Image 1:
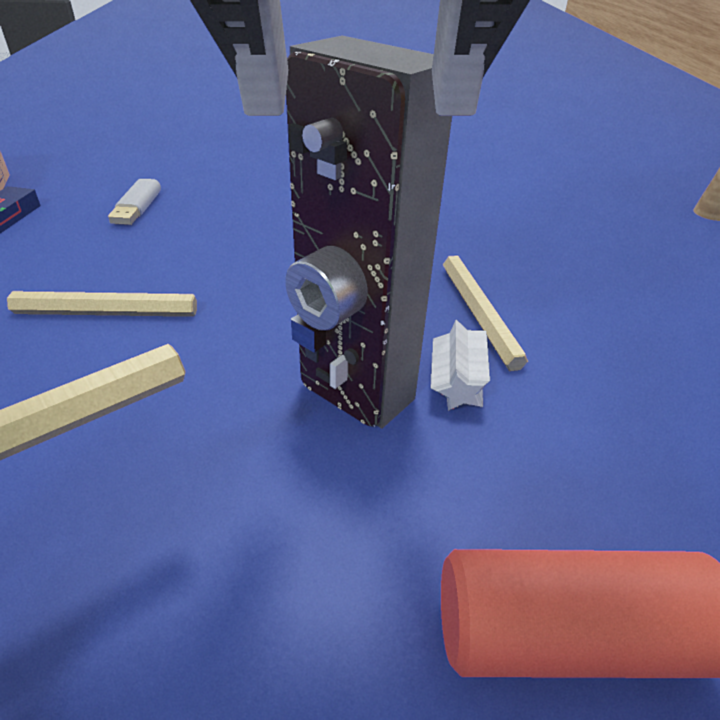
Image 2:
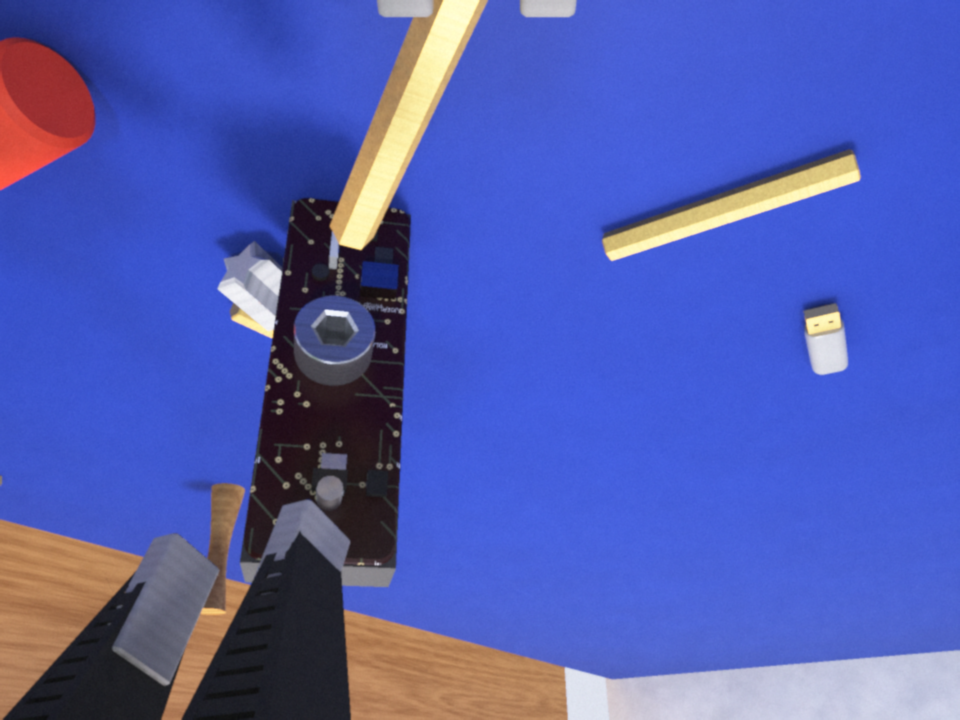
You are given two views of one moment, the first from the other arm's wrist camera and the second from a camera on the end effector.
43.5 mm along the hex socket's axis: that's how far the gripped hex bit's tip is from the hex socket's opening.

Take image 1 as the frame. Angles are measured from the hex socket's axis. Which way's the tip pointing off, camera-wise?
Toward the camera.
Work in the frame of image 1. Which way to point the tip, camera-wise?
Away from the camera.
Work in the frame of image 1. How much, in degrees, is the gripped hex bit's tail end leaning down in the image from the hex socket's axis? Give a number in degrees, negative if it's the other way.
-8
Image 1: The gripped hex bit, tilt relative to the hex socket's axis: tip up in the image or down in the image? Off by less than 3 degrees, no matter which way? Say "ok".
Down
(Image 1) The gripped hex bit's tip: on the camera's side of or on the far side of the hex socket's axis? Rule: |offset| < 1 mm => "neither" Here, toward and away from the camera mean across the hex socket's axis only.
neither
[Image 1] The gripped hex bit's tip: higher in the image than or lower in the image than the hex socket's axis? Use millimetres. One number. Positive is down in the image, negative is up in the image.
-2.9
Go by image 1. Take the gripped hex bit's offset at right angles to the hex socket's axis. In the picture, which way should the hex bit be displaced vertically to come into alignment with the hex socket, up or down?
Down
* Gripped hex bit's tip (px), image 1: (178, 362)
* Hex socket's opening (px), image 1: (310, 297)
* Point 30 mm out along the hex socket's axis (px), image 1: (228, 346)
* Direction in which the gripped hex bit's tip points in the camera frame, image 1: [0.79, -0.39, 0.48]
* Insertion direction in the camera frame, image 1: [0.64, -0.48, 0.60]
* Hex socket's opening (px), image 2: (335, 328)
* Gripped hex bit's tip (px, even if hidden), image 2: (351, 233)
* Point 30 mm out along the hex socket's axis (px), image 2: (339, 261)
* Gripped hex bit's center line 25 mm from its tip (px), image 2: (385, 155)
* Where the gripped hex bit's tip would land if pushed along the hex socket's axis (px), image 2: (342, 335)
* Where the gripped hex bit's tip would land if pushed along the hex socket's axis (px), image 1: (305, 288)
